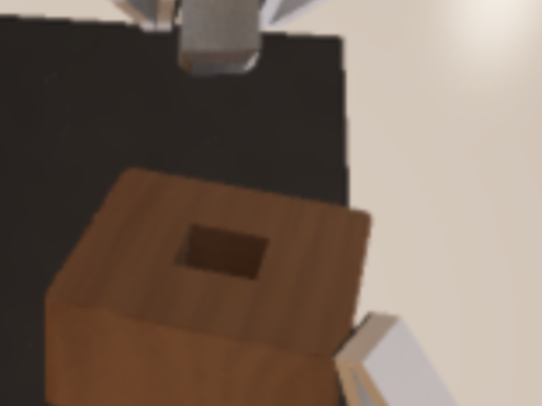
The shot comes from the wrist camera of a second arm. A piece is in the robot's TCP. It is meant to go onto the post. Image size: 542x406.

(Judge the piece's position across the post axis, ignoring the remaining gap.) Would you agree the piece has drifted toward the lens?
Yes
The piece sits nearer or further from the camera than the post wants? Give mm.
Nearer, 4.4 mm.
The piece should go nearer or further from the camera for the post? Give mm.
Further, 4.4 mm.
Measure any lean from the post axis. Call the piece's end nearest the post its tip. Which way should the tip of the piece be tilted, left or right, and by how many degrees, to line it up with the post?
Left, 7 degrees
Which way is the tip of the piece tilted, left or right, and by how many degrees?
Right, 7 degrees
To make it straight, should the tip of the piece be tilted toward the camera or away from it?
The tip should be tilted 33° away from the camera.
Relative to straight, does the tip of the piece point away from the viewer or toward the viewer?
toward
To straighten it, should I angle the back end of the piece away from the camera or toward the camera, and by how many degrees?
Toward the camera, 33 degrees
